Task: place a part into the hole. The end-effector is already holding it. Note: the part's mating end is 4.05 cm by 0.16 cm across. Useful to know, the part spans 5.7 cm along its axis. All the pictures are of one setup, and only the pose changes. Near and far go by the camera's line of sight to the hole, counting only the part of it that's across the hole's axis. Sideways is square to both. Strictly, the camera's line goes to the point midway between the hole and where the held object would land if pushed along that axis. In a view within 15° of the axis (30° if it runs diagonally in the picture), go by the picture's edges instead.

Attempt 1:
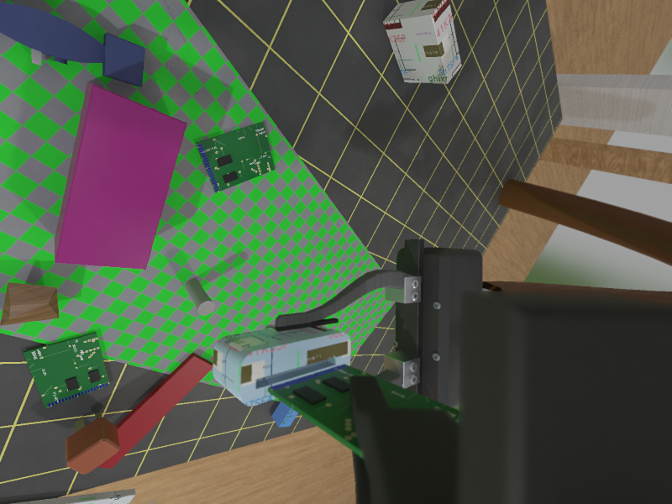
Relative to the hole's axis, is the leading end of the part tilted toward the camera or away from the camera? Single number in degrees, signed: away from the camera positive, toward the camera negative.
0.0
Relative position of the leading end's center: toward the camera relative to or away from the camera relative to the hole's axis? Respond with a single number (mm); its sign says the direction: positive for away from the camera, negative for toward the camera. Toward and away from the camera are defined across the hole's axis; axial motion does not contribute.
0.0
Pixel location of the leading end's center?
(309, 376)
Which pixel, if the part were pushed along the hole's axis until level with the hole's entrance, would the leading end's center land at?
(300, 371)

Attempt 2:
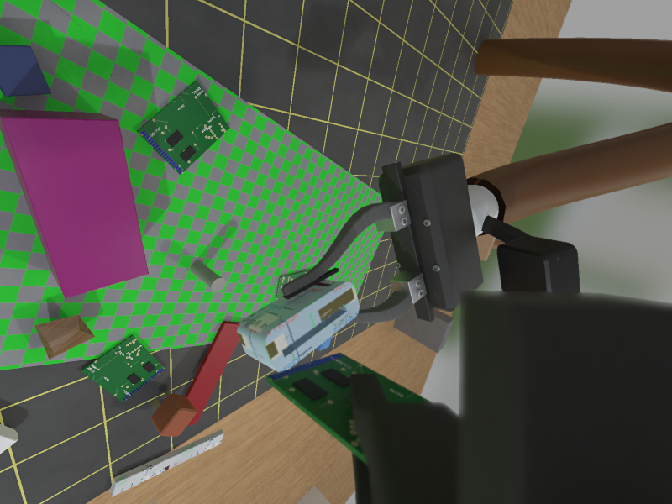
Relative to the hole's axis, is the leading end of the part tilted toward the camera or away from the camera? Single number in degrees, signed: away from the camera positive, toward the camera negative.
-8.0
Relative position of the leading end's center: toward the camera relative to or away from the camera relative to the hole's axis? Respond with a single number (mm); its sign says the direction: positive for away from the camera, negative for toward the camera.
-12.2
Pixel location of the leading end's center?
(306, 364)
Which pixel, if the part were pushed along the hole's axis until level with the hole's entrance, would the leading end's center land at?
(286, 355)

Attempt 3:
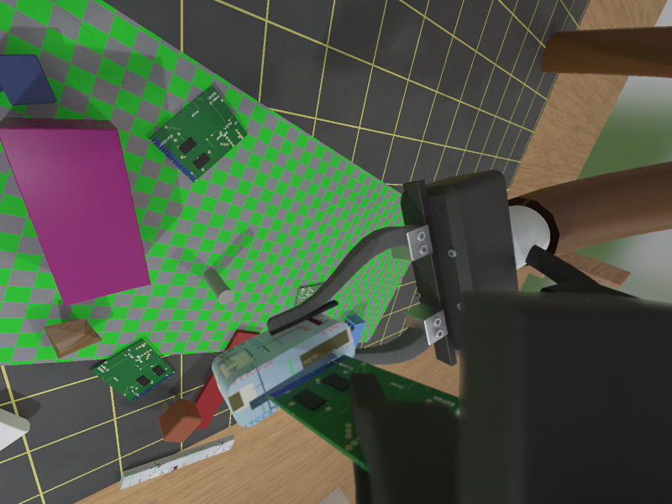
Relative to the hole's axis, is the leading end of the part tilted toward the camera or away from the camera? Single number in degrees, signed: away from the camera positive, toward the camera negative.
-4.3
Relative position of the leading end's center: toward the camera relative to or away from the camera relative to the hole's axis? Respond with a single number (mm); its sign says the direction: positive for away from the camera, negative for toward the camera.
1.9
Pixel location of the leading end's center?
(309, 374)
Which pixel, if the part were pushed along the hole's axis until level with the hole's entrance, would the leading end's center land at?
(306, 371)

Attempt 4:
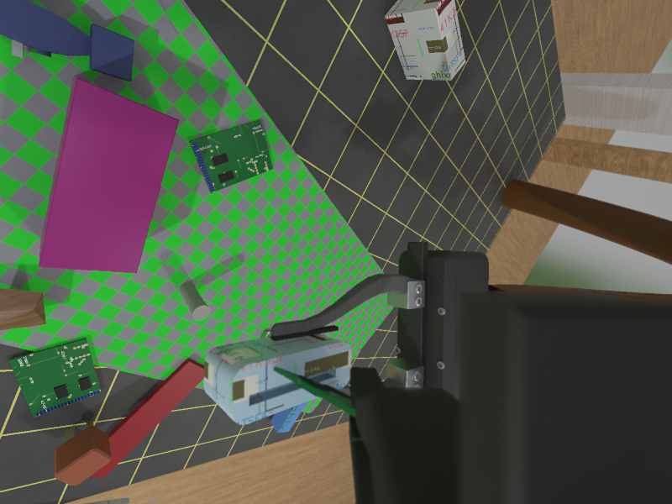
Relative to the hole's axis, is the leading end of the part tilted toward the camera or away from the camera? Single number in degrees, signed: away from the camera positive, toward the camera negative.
0.0
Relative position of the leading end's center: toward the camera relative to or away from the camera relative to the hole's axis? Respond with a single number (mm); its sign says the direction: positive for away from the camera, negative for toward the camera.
5.1
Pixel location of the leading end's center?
(309, 381)
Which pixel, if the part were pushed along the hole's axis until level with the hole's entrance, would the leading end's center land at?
(309, 381)

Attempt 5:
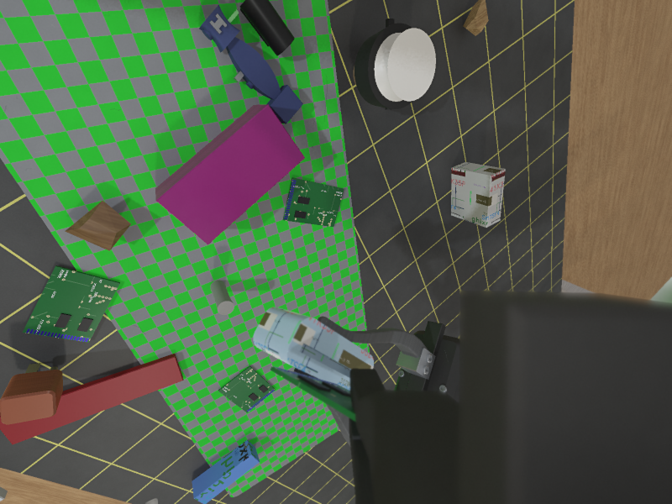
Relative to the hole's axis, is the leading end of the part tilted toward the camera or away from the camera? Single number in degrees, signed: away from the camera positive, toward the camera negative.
-2.6
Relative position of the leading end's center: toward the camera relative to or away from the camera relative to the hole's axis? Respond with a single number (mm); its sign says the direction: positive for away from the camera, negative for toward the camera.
-14.8
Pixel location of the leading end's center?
(306, 377)
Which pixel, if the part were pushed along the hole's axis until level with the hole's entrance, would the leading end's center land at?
(301, 374)

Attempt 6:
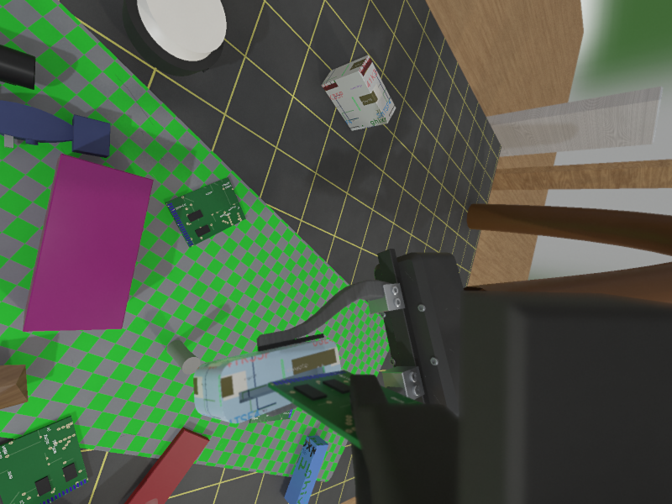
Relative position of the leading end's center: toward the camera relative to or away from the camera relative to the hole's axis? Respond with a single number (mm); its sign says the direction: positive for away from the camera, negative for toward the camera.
7.8
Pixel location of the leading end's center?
(309, 377)
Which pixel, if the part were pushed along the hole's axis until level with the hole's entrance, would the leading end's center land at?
(302, 377)

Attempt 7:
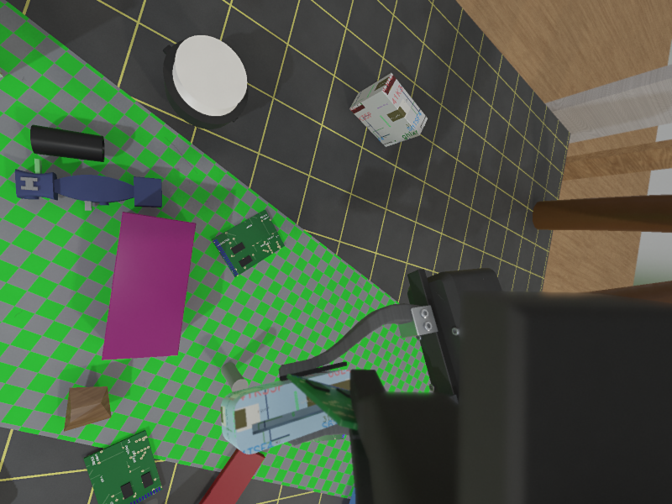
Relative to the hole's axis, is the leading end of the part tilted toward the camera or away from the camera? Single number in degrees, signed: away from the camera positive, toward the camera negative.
5.5
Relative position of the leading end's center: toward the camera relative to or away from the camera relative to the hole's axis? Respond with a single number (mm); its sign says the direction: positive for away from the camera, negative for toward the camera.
8.3
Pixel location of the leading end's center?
(329, 387)
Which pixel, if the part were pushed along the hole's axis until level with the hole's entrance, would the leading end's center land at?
(321, 386)

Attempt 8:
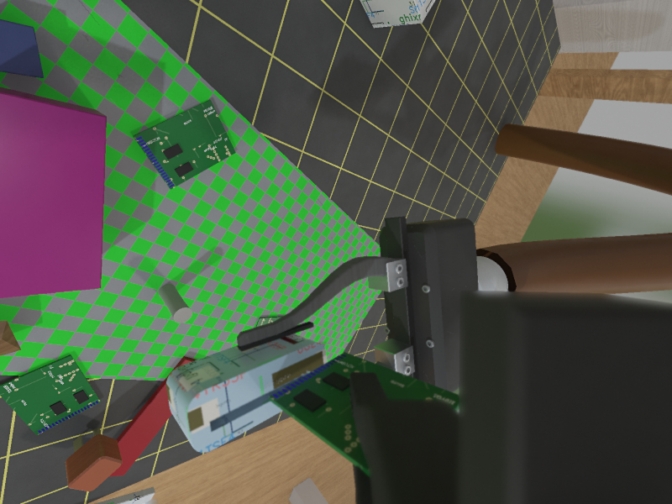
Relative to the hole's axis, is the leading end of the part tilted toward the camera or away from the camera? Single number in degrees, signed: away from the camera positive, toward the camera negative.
0.0
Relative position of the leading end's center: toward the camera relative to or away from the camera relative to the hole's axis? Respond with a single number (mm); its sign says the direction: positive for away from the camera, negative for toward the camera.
12.5
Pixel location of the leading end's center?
(310, 373)
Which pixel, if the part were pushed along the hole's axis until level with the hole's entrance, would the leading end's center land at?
(308, 372)
